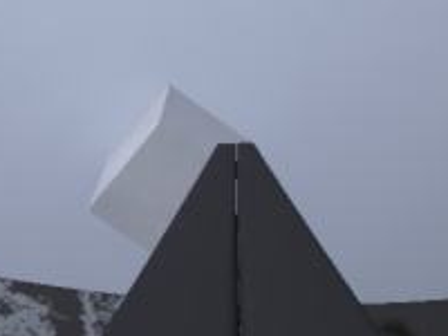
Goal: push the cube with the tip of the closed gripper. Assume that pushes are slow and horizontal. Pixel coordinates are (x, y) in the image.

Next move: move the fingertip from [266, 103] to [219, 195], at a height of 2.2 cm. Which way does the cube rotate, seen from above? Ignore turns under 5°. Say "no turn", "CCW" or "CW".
CW
